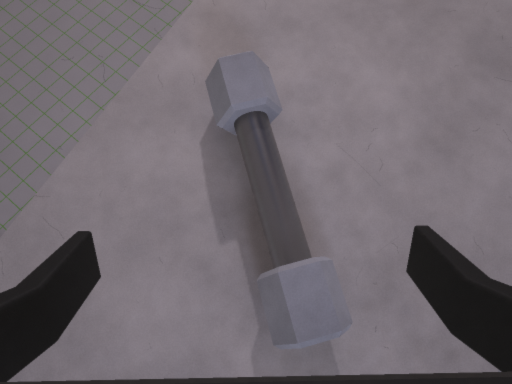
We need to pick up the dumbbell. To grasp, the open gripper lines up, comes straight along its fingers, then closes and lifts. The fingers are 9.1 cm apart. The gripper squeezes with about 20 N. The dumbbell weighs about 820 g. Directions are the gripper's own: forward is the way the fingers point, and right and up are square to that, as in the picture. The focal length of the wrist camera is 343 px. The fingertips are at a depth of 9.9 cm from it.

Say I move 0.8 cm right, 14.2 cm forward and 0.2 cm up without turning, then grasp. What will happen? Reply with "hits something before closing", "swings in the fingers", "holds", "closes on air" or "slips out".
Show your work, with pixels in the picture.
Open fingertips: [196, 136] and [331, 134]
Their height above the table: 2.0 cm
Way in: clear.
The fingers overlap it by 2.2 cm from their tips.
Width at the pads: 2.6 cm
Once gripped, the pads press on it about 15° from head-on.
Weight: about 820 g
Center of mass: [270, 188]
That's more twist than the pads can resist.
Answer: swings in the fingers

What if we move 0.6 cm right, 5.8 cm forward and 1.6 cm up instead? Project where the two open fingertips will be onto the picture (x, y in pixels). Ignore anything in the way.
[159, 150] and [371, 146]

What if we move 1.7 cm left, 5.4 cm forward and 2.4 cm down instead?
[117, 235] and [314, 232]

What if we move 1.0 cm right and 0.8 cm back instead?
[121, 270] and [458, 264]

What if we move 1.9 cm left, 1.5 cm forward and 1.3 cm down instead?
[65, 265] and [329, 260]

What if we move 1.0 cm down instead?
[102, 283] and [404, 277]
